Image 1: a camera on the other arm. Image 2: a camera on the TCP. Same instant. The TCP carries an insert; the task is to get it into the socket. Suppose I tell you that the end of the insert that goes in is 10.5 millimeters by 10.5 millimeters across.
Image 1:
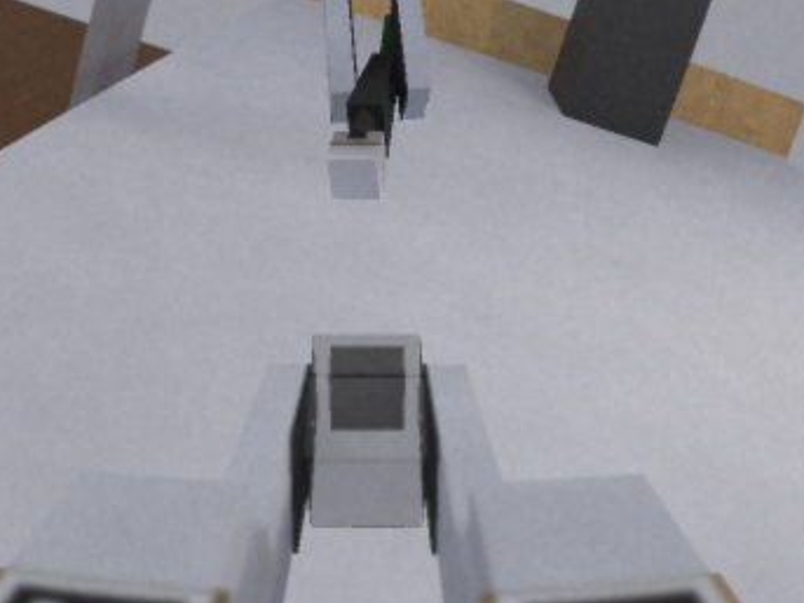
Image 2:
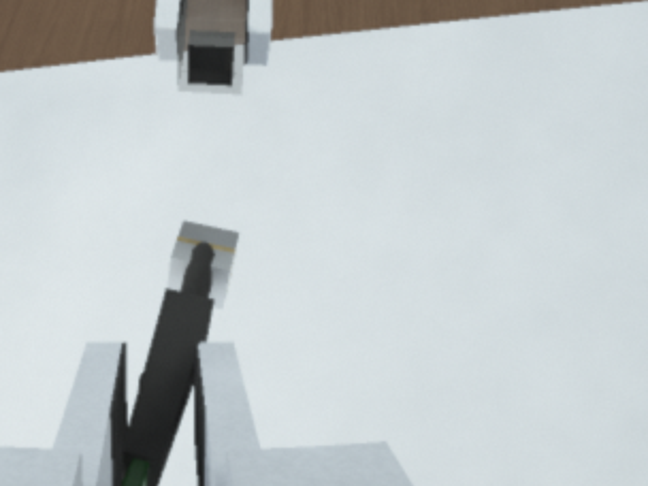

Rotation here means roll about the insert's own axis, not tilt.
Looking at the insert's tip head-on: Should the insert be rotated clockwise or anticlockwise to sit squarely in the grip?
clockwise
